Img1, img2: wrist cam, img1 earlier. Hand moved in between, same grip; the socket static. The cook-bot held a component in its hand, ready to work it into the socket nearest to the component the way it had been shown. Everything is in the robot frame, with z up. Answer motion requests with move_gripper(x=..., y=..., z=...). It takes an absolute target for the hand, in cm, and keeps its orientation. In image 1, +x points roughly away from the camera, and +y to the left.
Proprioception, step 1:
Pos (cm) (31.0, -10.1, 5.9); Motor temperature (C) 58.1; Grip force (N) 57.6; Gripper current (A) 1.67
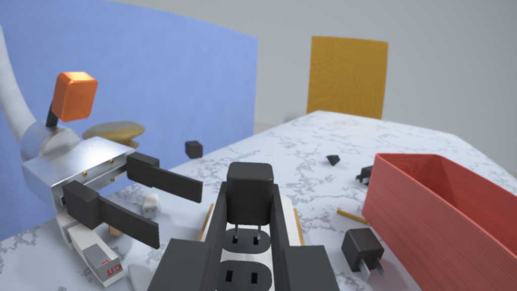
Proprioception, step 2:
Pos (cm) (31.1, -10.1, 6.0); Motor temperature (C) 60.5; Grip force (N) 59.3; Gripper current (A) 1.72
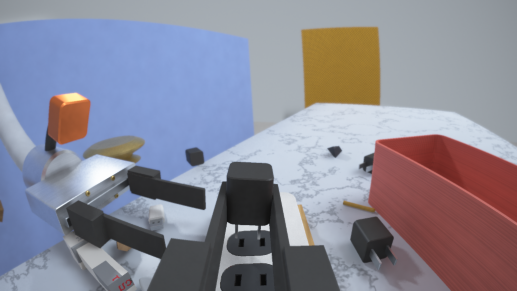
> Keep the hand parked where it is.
move_gripper(x=31.1, y=-10.1, z=6.0)
